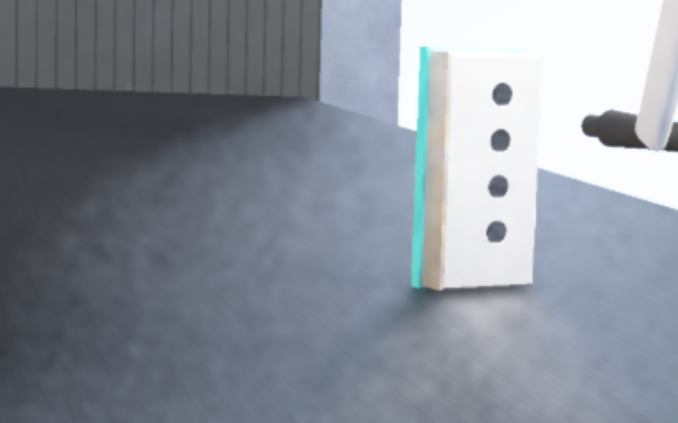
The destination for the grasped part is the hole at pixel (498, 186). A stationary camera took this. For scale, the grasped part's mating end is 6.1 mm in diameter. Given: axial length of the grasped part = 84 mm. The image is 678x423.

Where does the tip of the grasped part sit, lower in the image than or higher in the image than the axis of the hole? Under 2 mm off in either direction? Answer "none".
higher
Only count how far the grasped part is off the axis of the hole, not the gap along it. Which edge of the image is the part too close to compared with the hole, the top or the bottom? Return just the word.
top
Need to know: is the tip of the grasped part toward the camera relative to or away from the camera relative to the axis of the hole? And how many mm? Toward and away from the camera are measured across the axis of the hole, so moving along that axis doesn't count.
toward, 5.4 mm
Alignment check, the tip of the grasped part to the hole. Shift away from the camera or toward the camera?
away
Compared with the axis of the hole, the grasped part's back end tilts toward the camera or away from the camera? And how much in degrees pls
away, 2°
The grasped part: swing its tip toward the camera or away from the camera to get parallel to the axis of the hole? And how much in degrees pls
away, 2°
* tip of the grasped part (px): (589, 125)
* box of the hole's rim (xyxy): [488, 175, 508, 198]
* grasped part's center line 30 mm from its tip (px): (661, 135)
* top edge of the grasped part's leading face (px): (591, 114)
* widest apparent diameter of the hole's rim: 24 px
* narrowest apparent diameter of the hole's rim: 20 px
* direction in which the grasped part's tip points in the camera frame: [-0.62, -0.16, 0.77]
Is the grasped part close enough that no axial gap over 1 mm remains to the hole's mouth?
no
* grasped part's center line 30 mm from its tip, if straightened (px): (658, 135)
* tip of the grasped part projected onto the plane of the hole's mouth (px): (494, 112)
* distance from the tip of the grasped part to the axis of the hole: 21.4 mm
